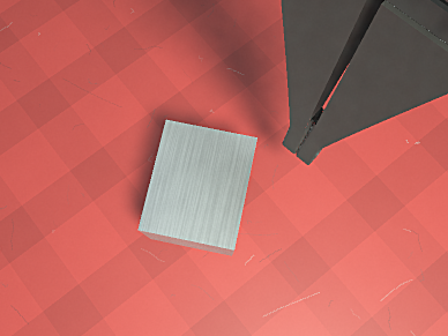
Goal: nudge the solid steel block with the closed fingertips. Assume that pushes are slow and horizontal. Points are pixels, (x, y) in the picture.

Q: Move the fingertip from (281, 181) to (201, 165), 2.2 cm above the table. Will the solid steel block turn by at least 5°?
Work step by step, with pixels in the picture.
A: In the picture, it goes mostly left.
The center of mass is at (200, 191).
The push's line passes above the center of mass.
Pushing left, above the center of mass, turns it counterclockwise.
Answer: Yes
